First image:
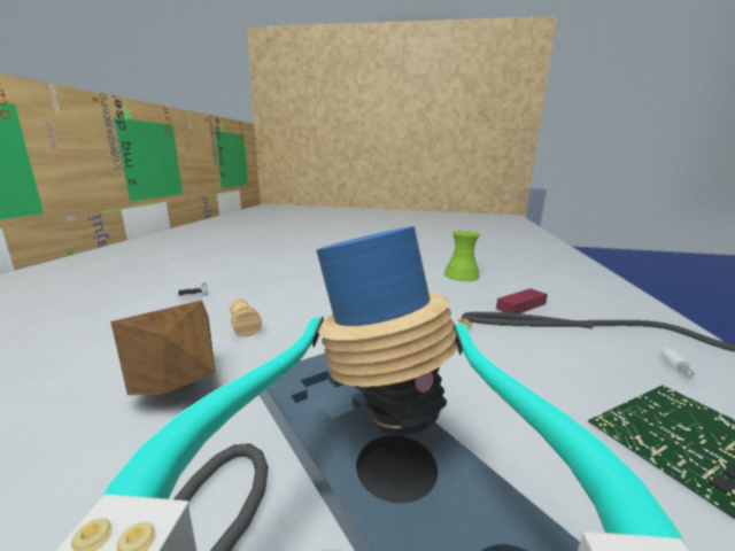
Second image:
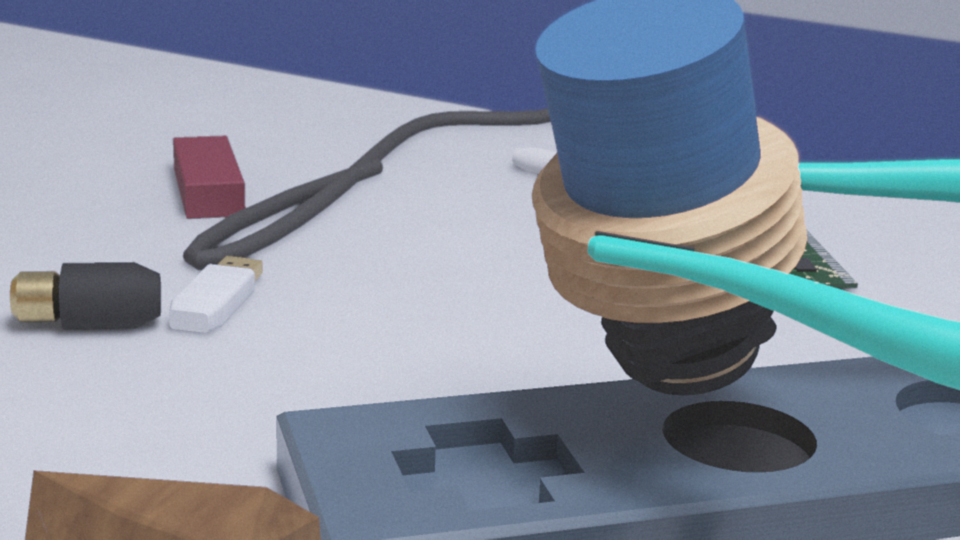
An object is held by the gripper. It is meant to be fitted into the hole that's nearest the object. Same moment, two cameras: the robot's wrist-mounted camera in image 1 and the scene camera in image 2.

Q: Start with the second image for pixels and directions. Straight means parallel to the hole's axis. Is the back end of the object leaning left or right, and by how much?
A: Left, 12°
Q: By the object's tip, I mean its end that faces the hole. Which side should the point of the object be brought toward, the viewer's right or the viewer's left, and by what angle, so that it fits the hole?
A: The viewer's left, 12°
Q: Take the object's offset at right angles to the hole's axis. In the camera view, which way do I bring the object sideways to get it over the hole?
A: To the right
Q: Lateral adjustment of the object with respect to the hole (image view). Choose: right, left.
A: Right
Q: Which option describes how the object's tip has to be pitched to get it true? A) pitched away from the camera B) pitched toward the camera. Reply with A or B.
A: B
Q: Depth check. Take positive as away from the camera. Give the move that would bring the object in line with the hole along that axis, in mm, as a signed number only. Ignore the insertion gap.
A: -7.1
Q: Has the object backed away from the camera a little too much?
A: Yes
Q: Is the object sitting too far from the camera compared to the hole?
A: Yes
